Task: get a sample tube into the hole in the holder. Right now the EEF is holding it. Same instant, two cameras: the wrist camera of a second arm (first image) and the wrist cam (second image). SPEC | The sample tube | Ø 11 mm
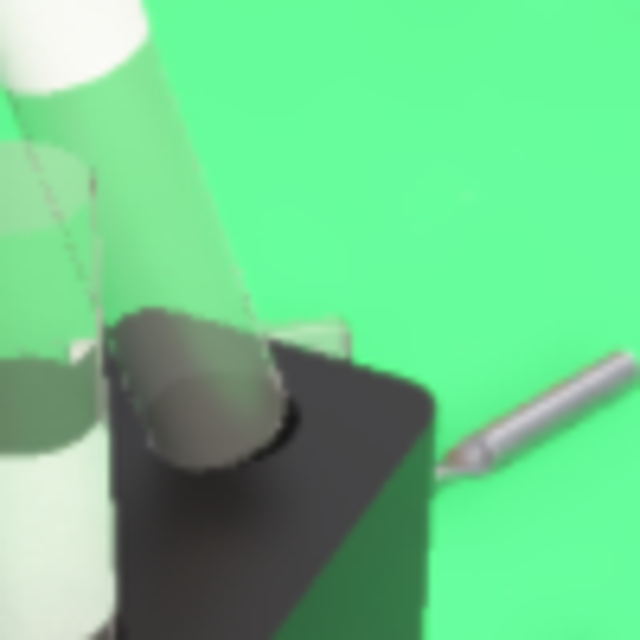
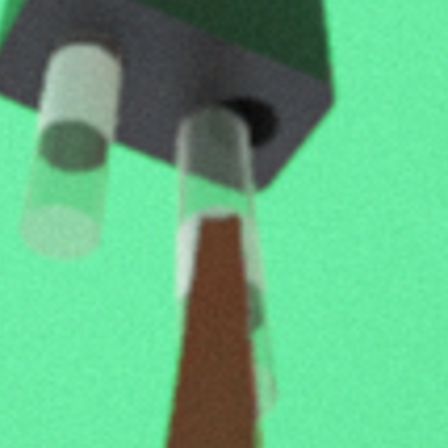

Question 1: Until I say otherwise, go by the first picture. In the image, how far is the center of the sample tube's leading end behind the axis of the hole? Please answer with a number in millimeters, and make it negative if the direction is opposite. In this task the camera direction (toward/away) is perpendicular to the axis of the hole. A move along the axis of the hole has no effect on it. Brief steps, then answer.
The first picture: tip at (220, 427), hole at (222, 417)
The second picture: tip at (212, 135), hole at (243, 124)
Let g be the gap along the axis, d the offset away from the first picture's camera, and s the offset to the right in the first picture
s ≈ -0.2 mm
In the first picture it looks -0.8 mm out along the axis: 0.79 g + 0.61 d = -0.8
In the second picture it looks -5.1 mm across the axis (right is positive): 1.0 d - 0.04 s = -5.1
Solving: g = 2.9 mm, d = -5.1 mm
Answer: -5.1

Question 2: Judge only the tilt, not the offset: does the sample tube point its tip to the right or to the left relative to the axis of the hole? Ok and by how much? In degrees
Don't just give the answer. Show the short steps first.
Tip at (220, 427)
30 mm back along its center line: (91, 99)
If it were straight, that would be at (216, 87)
The difference has a component of 126.0 px to the left
At about 14.26 px/mm, that's 126.0 / 14.26 = 8.8 mm
Its rear end leans asin(8.8 / 30) = 17° that way, so its tip points to the right
Answer: right, 17°

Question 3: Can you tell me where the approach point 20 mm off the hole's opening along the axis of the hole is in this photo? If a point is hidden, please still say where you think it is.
(220, 204)

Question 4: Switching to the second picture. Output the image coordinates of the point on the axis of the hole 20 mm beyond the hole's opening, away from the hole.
(244, 211)

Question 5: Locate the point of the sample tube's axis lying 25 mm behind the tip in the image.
(216, 209)

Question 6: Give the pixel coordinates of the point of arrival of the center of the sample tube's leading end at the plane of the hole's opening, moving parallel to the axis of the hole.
(212, 123)

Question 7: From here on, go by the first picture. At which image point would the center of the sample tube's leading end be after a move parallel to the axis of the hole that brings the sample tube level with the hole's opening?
(220, 457)
